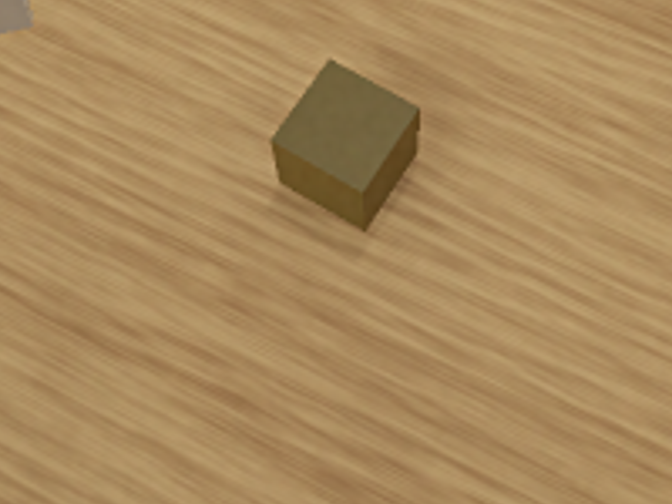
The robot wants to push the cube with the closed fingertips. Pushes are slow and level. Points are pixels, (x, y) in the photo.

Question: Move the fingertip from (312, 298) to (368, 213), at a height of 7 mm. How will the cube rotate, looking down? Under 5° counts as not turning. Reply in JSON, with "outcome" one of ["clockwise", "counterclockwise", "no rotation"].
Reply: {"outcome": "counterclockwise"}
